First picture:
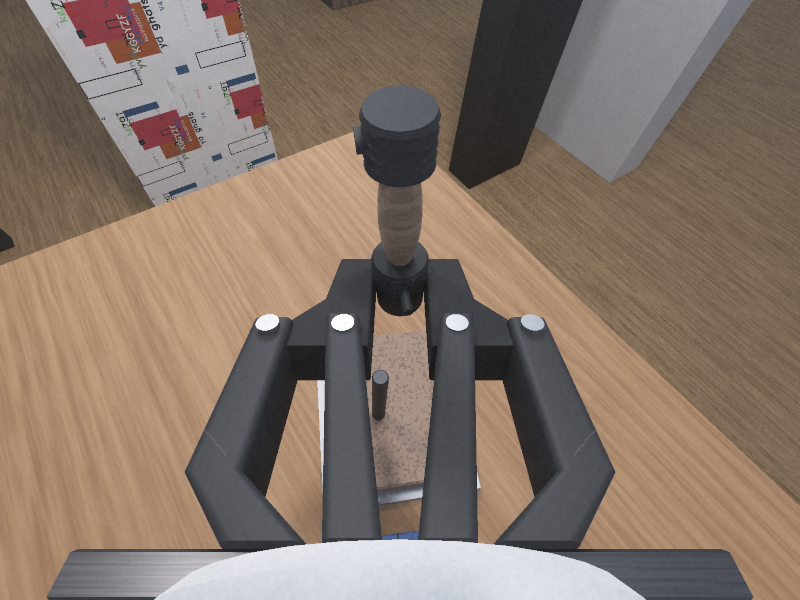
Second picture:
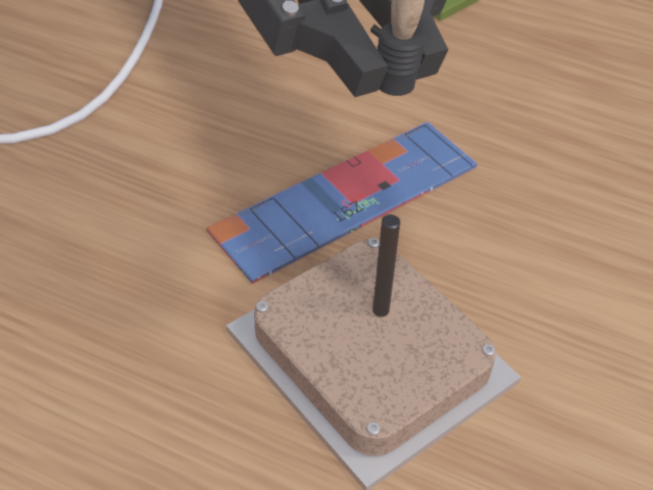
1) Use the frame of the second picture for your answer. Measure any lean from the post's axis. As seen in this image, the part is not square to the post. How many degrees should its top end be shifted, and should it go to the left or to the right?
3 degrees, to the left
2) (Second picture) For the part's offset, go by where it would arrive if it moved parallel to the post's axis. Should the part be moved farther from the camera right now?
Yes
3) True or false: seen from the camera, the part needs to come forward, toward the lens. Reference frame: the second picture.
False
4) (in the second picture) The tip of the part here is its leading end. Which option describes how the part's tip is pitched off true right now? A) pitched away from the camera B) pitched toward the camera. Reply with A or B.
B
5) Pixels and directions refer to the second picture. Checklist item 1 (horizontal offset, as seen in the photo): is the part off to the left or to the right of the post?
Left
